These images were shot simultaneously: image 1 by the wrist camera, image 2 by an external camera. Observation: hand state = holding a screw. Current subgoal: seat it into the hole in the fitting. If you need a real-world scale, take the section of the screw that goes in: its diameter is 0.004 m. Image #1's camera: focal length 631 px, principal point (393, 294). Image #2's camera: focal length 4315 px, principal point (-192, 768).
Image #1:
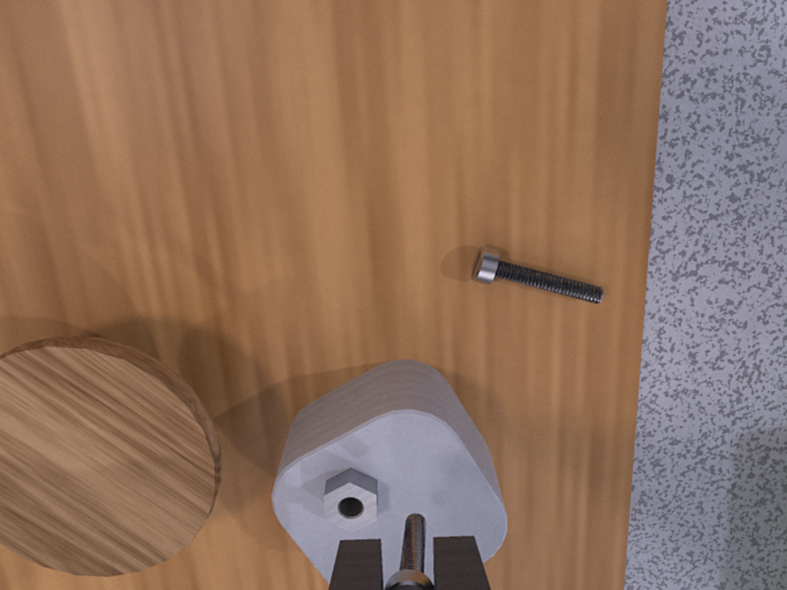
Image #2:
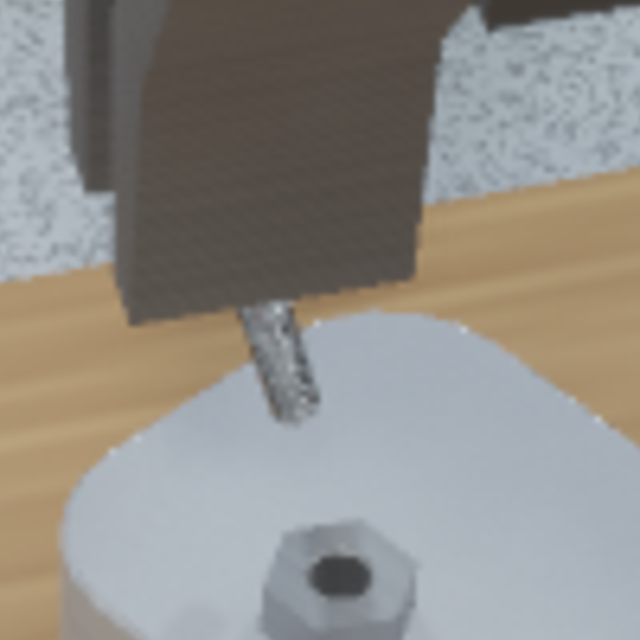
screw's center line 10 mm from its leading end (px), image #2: (268, 323)
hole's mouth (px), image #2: (340, 574)
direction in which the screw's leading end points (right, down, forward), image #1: [0.07, -0.08, 0.99]
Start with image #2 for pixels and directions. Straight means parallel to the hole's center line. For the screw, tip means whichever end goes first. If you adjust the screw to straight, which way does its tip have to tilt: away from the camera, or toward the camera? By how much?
Toward the camera, 8.3 degrees
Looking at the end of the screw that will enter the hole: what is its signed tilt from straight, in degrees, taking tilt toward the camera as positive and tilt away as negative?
-8.3°
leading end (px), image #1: (416, 522)
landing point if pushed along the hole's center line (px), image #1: (414, 504)
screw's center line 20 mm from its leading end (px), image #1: (411, 579)
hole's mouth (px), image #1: (350, 508)
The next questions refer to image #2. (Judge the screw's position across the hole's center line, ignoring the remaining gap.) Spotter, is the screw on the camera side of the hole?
No
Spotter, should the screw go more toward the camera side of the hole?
Yes
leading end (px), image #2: (295, 406)
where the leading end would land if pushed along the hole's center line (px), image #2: (292, 455)
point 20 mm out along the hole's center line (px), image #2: (353, 378)
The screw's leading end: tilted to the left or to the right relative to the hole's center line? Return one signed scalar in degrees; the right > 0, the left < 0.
12.7
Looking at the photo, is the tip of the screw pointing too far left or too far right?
It's pointing too far right.
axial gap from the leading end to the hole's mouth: 5.2 mm
